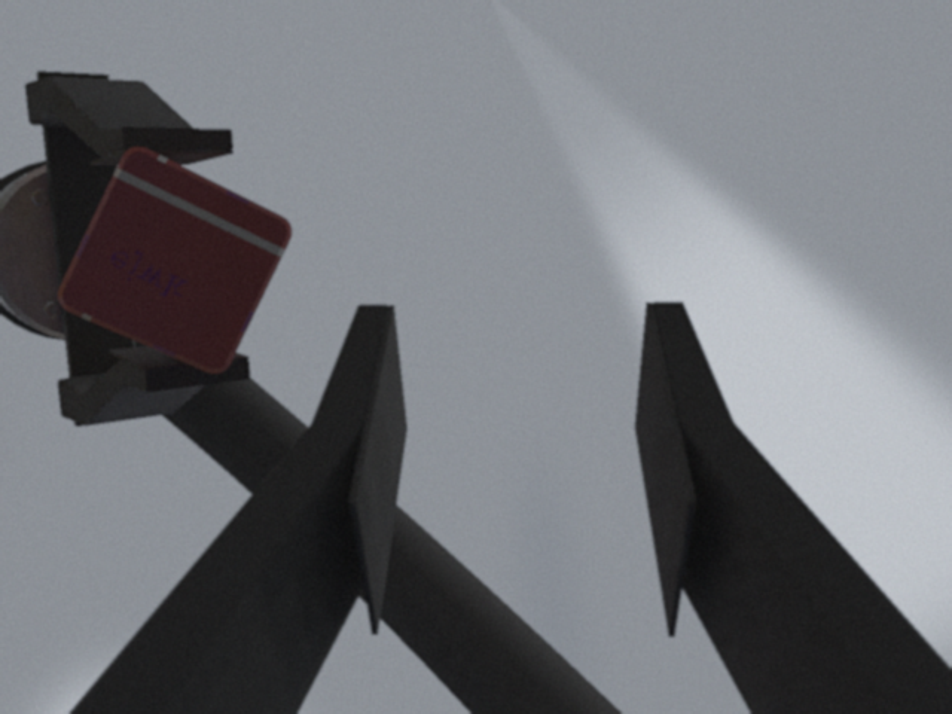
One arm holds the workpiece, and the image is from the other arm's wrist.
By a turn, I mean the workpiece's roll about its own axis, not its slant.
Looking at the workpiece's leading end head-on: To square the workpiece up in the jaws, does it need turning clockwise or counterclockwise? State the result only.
Counterclockwise
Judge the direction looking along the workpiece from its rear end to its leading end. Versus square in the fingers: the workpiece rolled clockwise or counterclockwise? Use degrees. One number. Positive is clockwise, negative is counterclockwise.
-29
